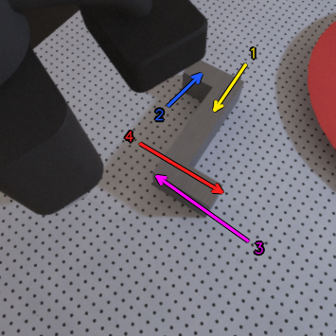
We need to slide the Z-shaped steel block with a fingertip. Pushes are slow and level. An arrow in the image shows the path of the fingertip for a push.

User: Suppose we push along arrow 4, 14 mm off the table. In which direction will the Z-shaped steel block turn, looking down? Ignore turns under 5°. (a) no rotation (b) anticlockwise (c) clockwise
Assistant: b
